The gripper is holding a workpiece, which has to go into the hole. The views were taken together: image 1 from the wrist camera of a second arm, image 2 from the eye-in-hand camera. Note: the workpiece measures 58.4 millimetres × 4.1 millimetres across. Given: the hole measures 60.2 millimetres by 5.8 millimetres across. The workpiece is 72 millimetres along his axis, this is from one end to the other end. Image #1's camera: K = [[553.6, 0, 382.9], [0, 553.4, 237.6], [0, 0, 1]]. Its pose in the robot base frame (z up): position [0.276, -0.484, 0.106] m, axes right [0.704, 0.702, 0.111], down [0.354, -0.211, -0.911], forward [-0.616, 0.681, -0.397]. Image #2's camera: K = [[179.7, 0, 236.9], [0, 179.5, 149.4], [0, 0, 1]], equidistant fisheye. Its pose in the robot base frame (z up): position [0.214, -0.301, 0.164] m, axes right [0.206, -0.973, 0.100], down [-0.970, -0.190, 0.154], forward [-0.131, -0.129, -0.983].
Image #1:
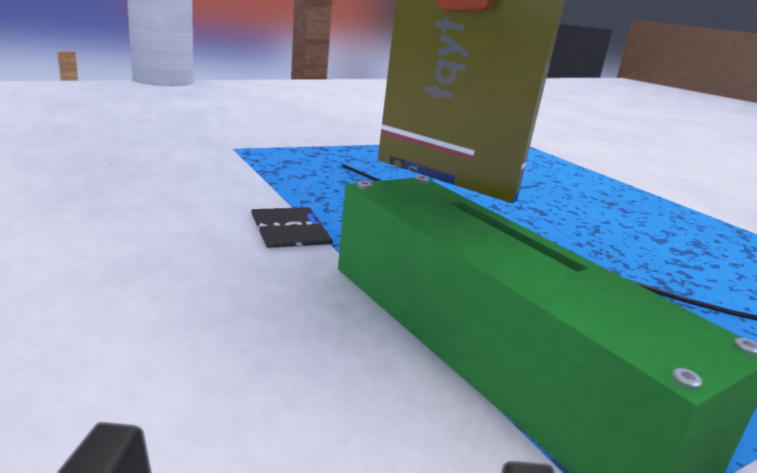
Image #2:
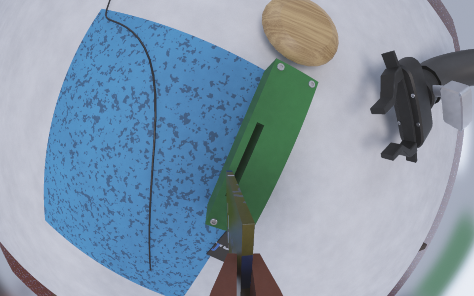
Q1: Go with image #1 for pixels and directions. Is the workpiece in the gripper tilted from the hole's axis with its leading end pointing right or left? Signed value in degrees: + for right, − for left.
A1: -1
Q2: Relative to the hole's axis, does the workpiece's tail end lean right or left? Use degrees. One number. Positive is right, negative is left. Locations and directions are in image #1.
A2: 1
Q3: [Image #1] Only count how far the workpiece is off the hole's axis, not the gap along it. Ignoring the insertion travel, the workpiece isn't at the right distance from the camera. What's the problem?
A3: It's too far from the camera.
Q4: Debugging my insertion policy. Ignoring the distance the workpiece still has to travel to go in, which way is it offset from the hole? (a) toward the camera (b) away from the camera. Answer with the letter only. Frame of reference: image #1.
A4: b
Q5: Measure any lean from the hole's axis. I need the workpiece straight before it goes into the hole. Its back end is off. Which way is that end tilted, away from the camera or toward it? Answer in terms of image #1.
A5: Toward the camera.
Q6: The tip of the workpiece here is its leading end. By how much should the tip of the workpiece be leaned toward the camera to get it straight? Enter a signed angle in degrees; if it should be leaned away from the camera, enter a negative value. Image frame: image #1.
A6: 2°
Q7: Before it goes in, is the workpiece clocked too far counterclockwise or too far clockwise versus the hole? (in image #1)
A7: counterclockwise
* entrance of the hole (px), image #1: (511, 232)
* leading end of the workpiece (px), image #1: (443, 179)
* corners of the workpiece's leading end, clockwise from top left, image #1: (377, 160), (382, 158), (516, 201), (512, 204)
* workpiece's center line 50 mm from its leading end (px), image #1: (467, 42)
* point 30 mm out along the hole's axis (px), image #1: (530, 146)
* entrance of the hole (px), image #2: (244, 161)
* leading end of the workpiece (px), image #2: (229, 208)
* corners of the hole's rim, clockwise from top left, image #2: (257, 122), (264, 125), (232, 198), (224, 195)
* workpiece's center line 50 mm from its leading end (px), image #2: (238, 251)
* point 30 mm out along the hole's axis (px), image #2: (251, 173)
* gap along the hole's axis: 7.4 mm
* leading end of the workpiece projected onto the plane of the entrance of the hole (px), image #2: (228, 204)
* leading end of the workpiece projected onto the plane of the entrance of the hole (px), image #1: (440, 198)
